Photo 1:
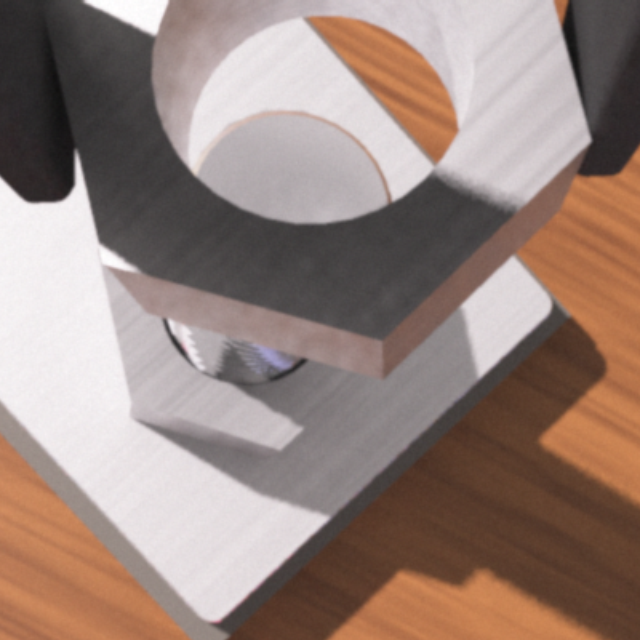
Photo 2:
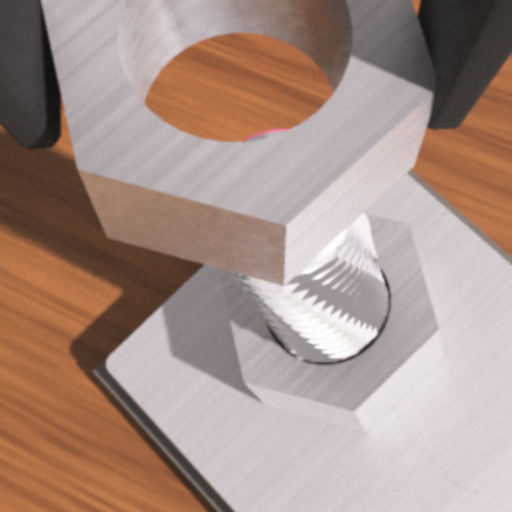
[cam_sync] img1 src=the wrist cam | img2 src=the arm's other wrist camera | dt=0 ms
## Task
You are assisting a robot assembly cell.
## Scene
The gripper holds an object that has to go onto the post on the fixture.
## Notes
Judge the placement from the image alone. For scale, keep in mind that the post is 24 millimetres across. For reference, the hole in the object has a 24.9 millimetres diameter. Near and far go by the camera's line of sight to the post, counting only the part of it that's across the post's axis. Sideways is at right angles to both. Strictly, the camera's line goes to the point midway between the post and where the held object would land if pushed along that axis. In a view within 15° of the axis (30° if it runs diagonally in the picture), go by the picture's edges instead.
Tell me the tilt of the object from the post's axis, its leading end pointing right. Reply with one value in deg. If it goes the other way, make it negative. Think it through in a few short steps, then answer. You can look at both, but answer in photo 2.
Leading end at (240,121)
20 mm back along its center line: (235,36)
If it were straight, that would be at (199,35)
The difference has a component of 31.8 px right
At about 9.43 px/mm, that's 31.8 / 9.43 = 3.4 mm
Its upper end leans asin(3.4 / 20) = 10° that way, so its leading end points left
So: -10
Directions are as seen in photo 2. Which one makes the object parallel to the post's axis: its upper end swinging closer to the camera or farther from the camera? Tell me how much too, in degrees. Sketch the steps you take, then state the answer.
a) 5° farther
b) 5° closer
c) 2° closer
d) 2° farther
Leading end at (240,121)
20 mm back along its center line: (235,36)
If it were straight, that would be at (199,35)
The difference has a component of 14.6 px closer to the camera
At about 8.05 px/mm, that's 14.6 / 8.05 = 1.8 mm
Its upper end leans asin(1.8 / 20) = 5° that way, so its leading end points farther from the camera
So: a
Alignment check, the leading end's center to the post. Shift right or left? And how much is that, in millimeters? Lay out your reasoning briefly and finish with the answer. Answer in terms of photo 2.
Leading end at (240,121), post at (277,198)
Gap along the axis ≈ 24.6 mm
Pushed straight on, it lands at (277,198)
Its miss has a component of 0.6 px left
Scale that way ≈ 6.83 px/mm
Offset = 0.6 / 6.83 = 0.1 mm
So: 0.1 mm right
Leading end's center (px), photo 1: (324,146)
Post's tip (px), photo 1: (290,212)
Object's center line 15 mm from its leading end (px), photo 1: (315,89)
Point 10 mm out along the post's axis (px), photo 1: (302,189)
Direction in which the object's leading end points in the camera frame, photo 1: [0.03, 0.09, 1.00]
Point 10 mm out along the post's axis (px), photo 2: (264,170)
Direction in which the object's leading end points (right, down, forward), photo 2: [0.01, 0.26, 0.97]
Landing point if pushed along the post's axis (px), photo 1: (291,212)
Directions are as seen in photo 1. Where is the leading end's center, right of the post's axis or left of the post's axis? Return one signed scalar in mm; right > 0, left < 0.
0.0
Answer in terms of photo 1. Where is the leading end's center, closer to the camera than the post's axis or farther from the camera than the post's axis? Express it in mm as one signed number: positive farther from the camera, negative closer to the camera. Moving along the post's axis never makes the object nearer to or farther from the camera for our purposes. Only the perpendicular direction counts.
0.1
